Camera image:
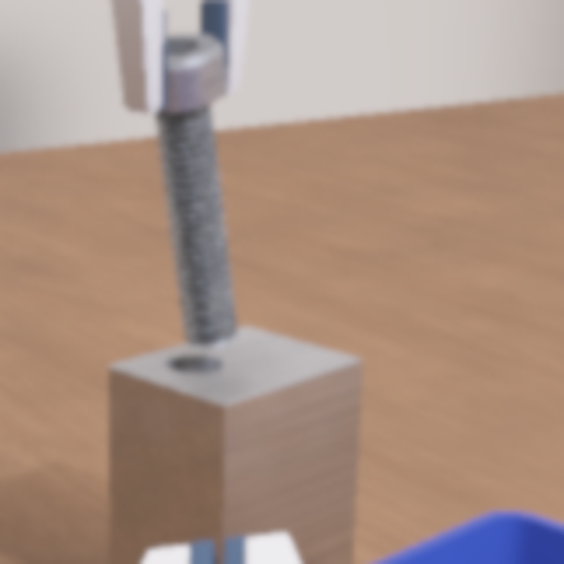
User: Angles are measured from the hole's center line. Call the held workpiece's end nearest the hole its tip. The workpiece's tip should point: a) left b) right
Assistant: a
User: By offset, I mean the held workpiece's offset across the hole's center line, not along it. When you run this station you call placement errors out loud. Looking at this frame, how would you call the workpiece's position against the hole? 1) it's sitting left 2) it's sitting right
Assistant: 2
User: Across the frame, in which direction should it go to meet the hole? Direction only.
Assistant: left
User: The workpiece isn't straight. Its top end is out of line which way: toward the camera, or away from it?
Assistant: toward
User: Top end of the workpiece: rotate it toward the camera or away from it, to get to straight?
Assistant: Away
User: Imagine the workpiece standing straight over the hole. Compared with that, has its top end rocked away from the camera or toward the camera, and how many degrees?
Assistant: Toward the camera, 13 degrees.
